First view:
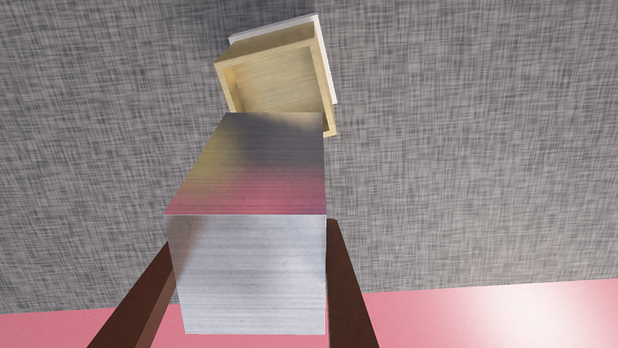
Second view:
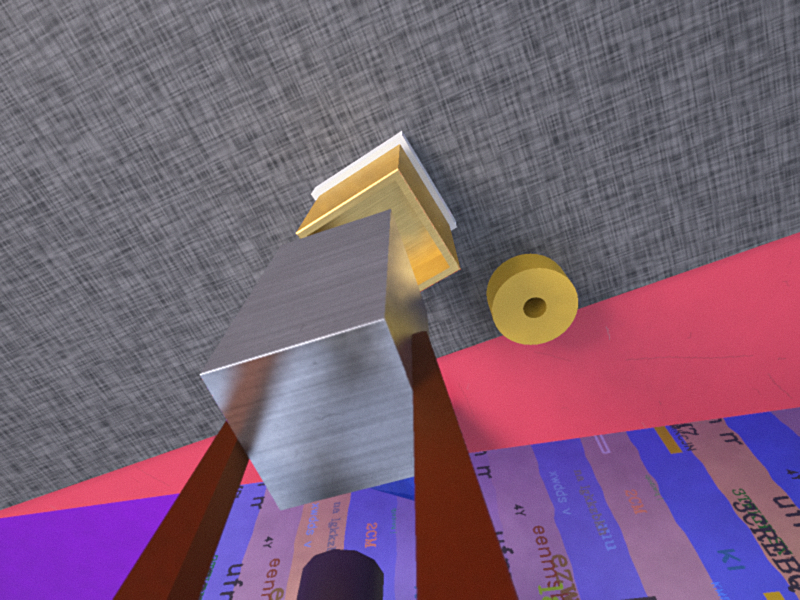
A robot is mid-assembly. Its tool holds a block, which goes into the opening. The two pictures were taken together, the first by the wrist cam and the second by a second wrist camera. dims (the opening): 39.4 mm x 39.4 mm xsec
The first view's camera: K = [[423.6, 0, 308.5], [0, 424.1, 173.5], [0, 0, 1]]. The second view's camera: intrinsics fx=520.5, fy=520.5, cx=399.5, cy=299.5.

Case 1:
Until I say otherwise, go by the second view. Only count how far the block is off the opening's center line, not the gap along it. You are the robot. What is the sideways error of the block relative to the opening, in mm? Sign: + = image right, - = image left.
-6.0 mm

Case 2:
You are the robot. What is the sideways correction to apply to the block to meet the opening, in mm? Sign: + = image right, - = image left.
+6.0 mm

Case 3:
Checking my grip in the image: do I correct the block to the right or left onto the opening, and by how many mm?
Right, 6.0 mm

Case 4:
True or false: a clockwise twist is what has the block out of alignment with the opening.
True

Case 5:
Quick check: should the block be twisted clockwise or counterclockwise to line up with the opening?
counterclockwise

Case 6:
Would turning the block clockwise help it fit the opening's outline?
No.

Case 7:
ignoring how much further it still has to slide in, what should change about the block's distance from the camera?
make it farther

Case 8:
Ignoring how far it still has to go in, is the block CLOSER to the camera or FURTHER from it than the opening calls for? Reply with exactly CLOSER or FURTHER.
CLOSER
